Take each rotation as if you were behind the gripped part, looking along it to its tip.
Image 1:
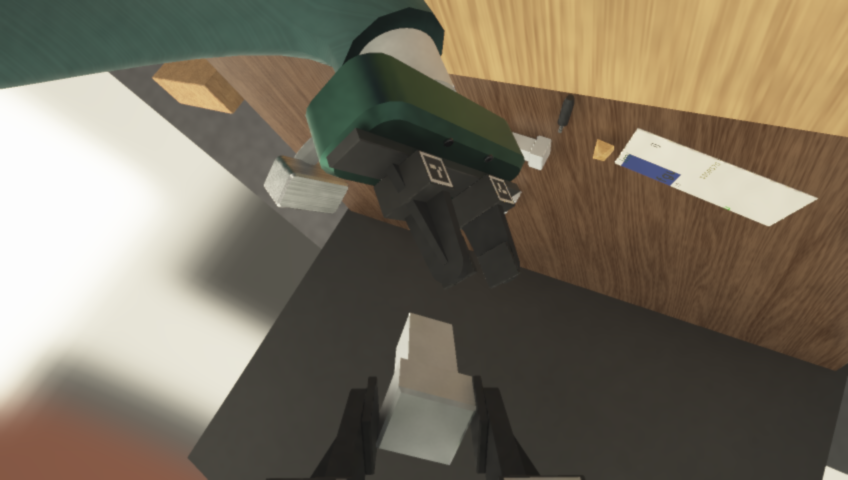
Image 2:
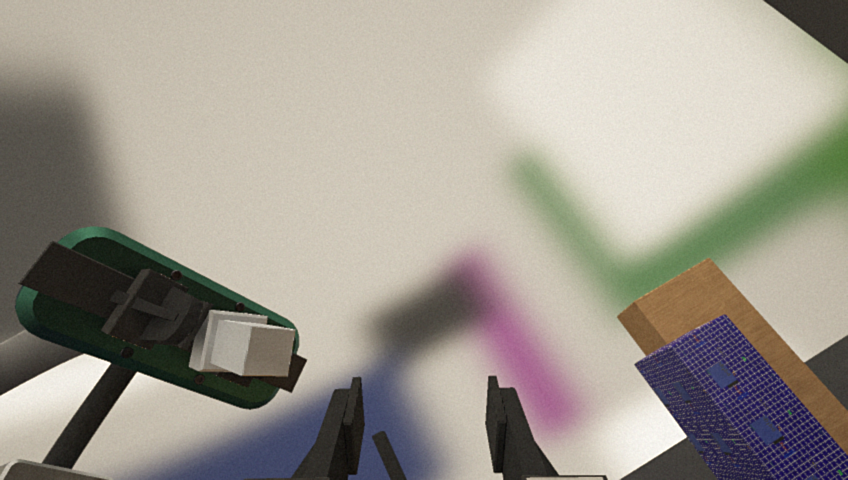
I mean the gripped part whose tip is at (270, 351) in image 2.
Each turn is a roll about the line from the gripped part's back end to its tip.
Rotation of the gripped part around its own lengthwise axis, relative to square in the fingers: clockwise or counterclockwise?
Clockwise
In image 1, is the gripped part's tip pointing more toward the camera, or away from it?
Away
